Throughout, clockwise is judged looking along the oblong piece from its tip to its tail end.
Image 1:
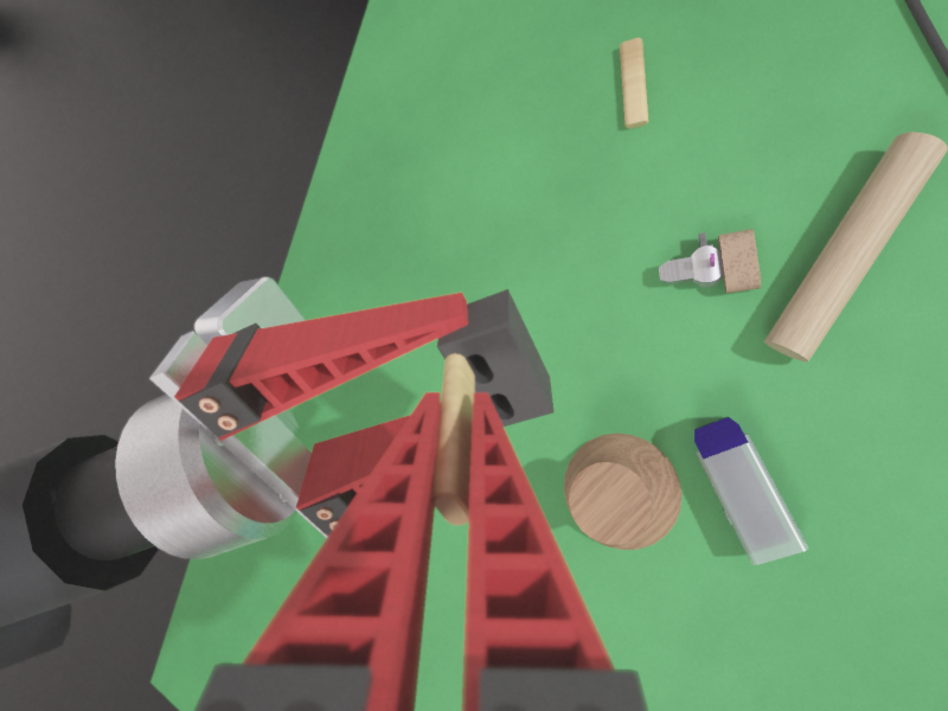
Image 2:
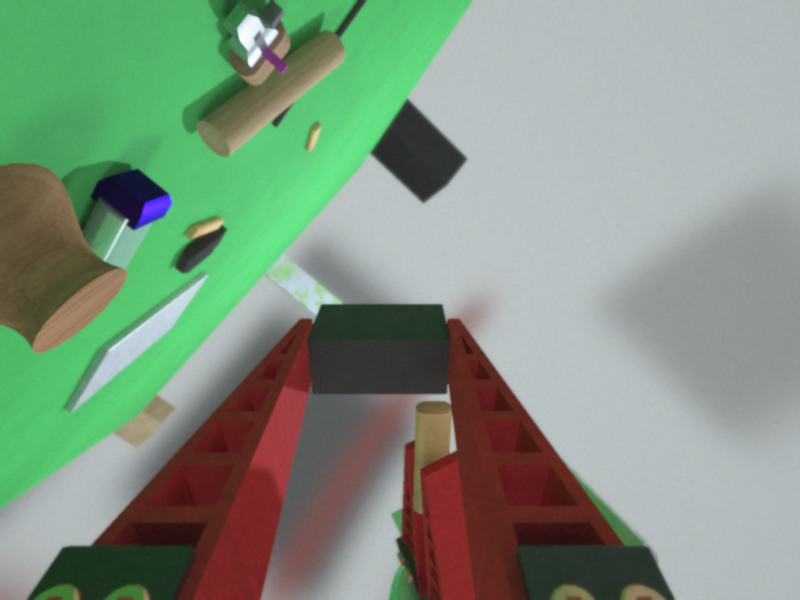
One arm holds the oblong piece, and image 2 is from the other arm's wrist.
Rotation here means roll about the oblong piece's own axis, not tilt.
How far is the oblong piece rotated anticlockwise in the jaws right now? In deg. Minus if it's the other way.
-23

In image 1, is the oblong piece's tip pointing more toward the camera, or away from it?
away
